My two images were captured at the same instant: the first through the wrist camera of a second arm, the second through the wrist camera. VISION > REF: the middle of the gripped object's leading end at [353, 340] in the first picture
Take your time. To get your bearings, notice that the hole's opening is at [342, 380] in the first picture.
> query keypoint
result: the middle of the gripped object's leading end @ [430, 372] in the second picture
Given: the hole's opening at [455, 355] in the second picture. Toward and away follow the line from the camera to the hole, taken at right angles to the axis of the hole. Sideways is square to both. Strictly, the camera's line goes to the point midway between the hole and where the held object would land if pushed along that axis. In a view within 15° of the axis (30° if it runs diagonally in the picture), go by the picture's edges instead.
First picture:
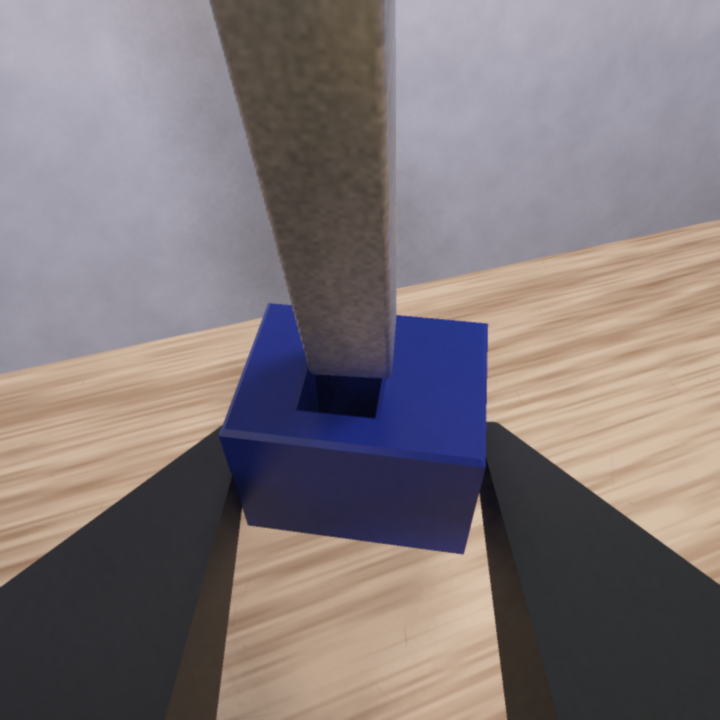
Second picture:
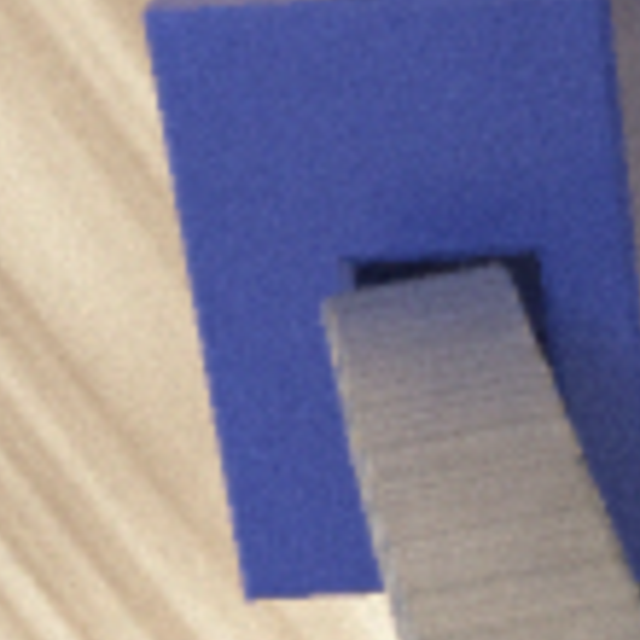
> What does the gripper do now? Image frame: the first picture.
Swing the gripped object's rear end 2.7° to the right and 13.3° away from the viewer, pivoting on its tip. Turn it 2.9° clockwise, as seen from its rear end. Move the gripped object 1.7 mm to the left. Then push it straight in.
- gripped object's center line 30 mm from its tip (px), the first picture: [330, 150]
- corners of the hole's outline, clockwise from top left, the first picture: [312, 348], [385, 356], [375, 415], [295, 406]
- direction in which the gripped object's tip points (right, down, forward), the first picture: [0.05, 0.48, 0.88]
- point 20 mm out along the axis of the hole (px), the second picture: [405, 487]
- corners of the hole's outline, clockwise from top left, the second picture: [349, 267], [537, 256], [559, 440], [376, 450]
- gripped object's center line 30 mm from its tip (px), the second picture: [497, 577]
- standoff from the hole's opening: 7.9 mm
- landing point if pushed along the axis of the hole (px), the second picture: [449, 324]
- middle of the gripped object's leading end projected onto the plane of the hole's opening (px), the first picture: [355, 381]
